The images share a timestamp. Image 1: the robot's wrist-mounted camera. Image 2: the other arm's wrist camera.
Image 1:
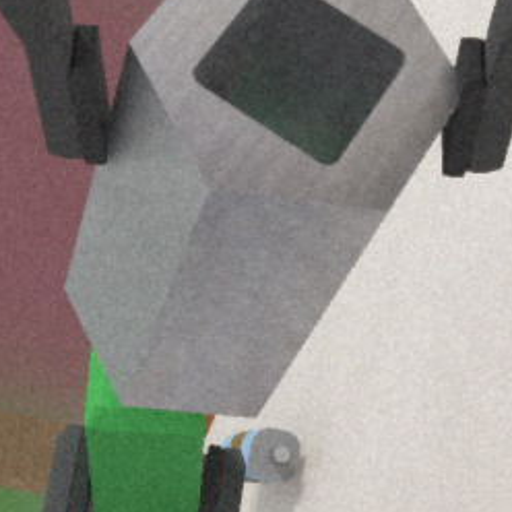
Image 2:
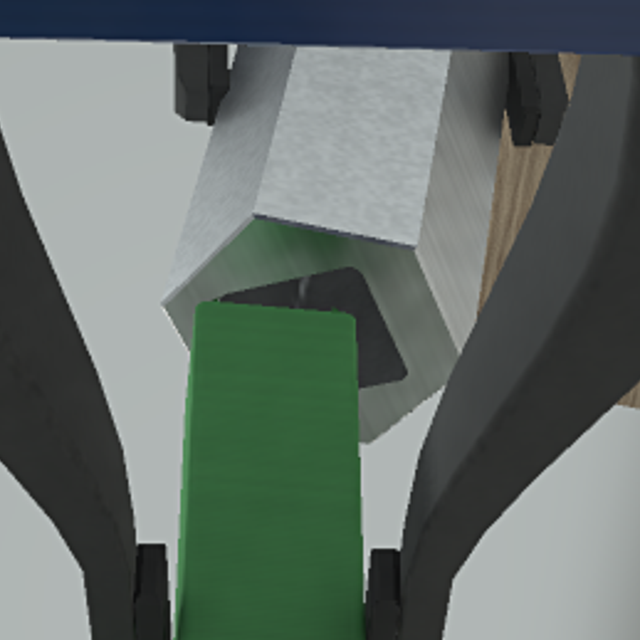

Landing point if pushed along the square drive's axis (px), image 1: [193, 329]
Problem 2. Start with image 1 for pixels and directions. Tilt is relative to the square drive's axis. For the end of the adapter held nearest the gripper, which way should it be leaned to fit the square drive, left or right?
left
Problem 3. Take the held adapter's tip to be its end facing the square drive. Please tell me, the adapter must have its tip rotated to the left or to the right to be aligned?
To the right.
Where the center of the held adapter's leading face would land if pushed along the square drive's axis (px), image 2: [315, 394]
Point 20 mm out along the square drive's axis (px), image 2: [270, 192]
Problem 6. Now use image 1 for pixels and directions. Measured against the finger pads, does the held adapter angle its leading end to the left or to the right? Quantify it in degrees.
12° left
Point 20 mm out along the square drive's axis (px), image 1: [148, 289]
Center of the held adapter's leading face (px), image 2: [314, 337]
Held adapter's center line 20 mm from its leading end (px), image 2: [345, 192]
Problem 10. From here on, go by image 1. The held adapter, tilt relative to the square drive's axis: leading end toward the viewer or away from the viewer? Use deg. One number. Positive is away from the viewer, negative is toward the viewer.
1
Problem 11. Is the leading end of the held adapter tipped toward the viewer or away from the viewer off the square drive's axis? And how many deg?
1° away
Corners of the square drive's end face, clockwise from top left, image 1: [103, 319], [201, 324], [195, 418], [94, 413]
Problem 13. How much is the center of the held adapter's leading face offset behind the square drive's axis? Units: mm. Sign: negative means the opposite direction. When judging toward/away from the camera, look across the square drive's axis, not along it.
4
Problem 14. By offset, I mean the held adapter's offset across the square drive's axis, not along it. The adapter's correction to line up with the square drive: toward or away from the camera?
Toward
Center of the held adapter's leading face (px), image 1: [194, 303]
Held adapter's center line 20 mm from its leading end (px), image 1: [232, 219]
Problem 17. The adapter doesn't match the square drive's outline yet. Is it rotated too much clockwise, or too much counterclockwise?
It's rotated too much clockwise.
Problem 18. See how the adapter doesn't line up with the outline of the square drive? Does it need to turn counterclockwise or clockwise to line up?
counterclockwise
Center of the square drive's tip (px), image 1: [148, 368]
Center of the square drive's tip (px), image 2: [268, 350]
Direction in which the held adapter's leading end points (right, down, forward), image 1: [-0.21, 0.52, 0.83]
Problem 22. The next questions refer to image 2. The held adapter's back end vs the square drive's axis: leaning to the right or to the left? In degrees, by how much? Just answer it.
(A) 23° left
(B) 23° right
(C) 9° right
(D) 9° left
C
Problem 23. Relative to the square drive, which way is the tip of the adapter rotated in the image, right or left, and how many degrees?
Left, 9 degrees
